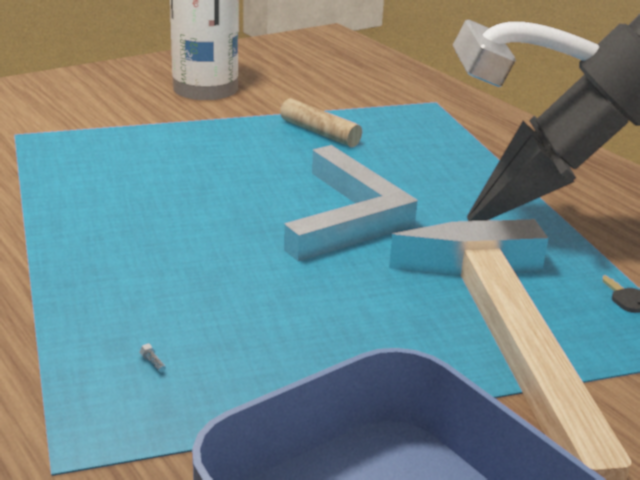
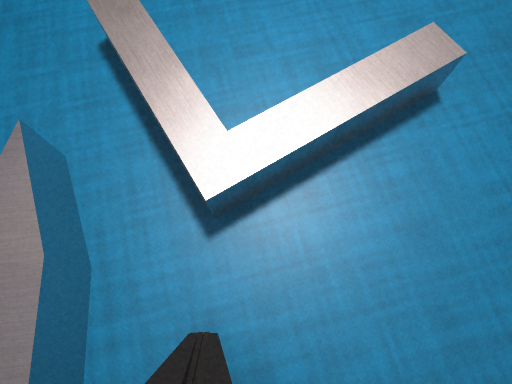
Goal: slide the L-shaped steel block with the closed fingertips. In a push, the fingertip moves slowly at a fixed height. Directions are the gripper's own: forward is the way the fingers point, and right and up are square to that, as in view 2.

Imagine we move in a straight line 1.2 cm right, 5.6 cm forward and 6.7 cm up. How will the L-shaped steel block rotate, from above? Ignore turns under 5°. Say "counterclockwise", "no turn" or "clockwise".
clockwise
